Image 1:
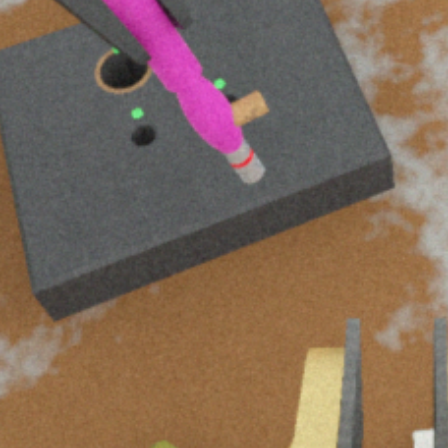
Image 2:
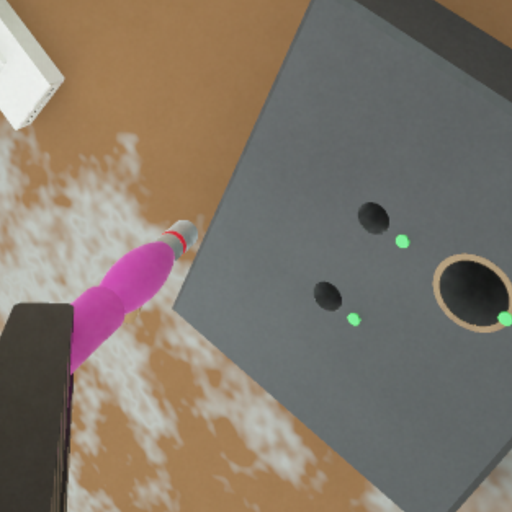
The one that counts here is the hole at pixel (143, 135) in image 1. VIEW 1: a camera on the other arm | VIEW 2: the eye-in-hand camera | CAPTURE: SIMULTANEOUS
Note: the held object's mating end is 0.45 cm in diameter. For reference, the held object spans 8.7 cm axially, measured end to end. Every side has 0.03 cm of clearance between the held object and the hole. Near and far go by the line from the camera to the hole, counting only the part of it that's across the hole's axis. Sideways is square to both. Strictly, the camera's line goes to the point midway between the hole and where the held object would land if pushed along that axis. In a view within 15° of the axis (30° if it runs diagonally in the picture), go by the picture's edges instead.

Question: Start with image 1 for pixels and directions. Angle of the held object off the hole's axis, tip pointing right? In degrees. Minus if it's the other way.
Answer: 11
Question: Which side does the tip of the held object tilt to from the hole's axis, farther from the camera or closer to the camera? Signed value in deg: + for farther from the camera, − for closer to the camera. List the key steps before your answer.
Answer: If it were straight, the held object would be seen about 30° from end-on
It's seen about 43° from end-on
Its tail end leans 43 - 30 = 13° farther from the camera, so its tip points closer to the camera
Final answer: -13
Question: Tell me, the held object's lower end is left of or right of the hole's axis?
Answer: right
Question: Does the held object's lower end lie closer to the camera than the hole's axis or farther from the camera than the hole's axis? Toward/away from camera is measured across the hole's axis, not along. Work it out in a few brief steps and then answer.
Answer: Image 1: tip at (253,173), hole at (143,135)
Image 2: tip at (185,232), hole at (373,218)
Let g be the gap along the axis, d the offset away from image 1's camera, and s the offset to the right in image 1
s ≈ 16.8 mm
In image 1 it looks -15.2 mm out along the axis: 0.55 g + 0.83 d - 0.06 s = -15.2
In image 2 it looks 24.7 mm out along the axis: 0.6 g - 0.27 d + 0.75 s = 24.7
Solving: g = 9.6 mm, d = -23.5 mm
Final answer: closer
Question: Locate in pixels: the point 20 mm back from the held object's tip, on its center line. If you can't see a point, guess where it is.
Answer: (208,111)
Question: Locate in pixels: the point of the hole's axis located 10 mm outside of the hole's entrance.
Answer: (132,109)
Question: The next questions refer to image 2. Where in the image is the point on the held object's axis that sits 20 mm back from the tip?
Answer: (133,280)
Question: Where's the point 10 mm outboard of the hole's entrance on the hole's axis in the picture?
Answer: (339,244)
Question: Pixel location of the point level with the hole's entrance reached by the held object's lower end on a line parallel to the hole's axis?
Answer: (220,210)
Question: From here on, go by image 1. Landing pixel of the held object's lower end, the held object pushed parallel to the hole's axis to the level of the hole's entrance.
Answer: (260,196)
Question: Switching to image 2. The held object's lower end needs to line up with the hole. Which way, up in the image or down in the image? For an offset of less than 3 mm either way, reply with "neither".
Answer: down
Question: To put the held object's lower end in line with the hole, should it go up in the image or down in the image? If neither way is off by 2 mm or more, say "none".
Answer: down
